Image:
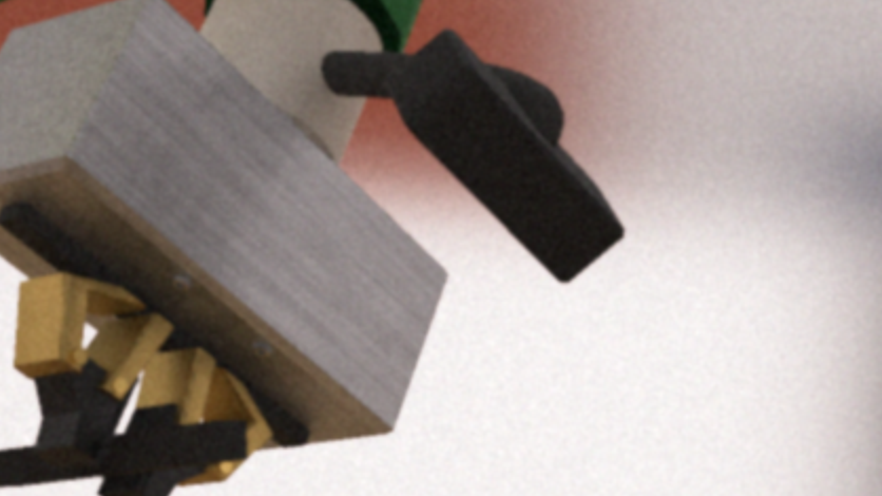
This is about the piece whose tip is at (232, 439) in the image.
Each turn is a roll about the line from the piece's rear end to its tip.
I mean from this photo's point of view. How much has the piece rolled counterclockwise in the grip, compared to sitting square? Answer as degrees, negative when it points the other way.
30

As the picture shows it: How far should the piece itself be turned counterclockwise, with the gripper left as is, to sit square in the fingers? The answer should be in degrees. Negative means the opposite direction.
-30
